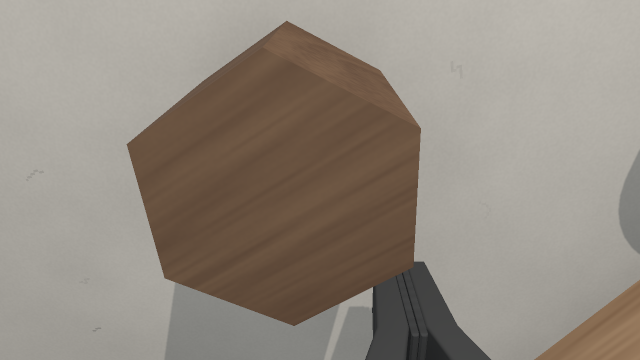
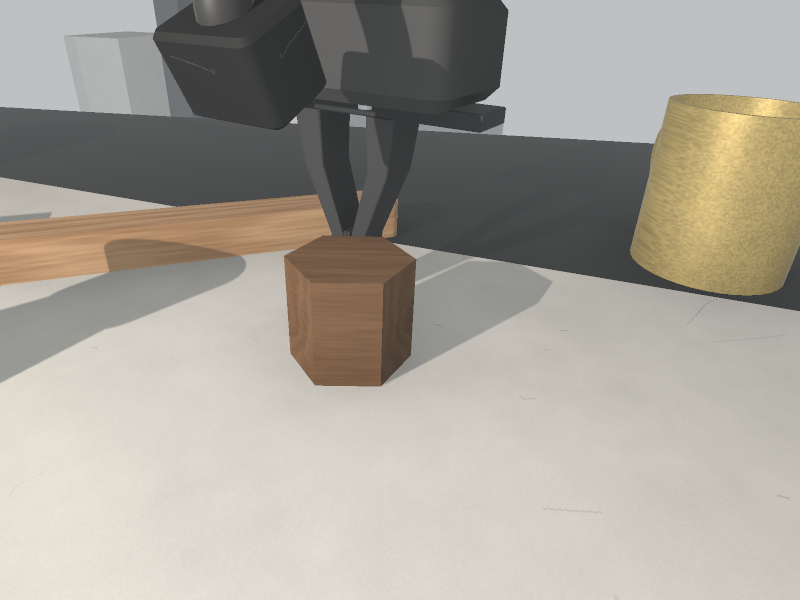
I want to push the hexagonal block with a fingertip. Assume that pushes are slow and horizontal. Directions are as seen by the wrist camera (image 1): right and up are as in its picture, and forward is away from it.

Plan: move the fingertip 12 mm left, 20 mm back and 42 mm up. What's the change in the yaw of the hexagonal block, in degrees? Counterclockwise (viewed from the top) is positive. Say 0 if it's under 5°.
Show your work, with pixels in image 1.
The push goes from (397, 287) to (357, 112).
In image 1, it goes mostly up.
The center of mass is at (290, 157). Projected to the push's height, it's at (292, 140).
The push's line passes right of the center of mass.
Pushing up, right of the center of mass, turns it counterclockwise.
Answer: 34

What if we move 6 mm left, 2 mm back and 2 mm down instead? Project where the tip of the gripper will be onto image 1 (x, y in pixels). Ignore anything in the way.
(376, 297)

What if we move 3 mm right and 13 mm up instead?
(410, 235)
